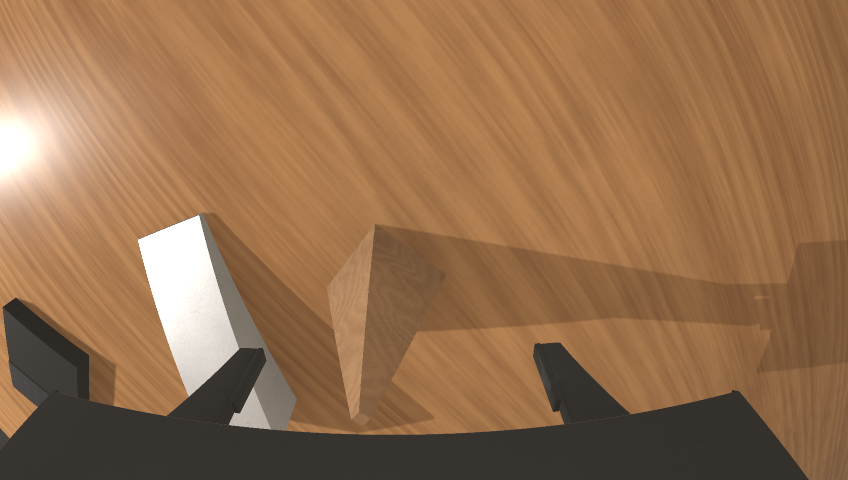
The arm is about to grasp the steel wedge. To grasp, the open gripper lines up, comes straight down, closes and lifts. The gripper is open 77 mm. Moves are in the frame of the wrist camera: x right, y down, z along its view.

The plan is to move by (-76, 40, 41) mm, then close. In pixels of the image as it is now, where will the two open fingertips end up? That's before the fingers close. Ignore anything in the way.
(156, 401) and (311, 417)

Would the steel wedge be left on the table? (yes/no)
no

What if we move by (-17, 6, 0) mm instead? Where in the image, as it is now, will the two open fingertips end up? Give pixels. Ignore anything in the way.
(217, 369) and (474, 372)

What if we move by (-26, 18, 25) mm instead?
(229, 378) and (437, 383)

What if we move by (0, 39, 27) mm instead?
(299, 433) and (508, 432)

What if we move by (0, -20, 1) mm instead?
(263, 285) and (534, 278)

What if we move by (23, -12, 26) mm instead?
(353, 302) and (577, 293)
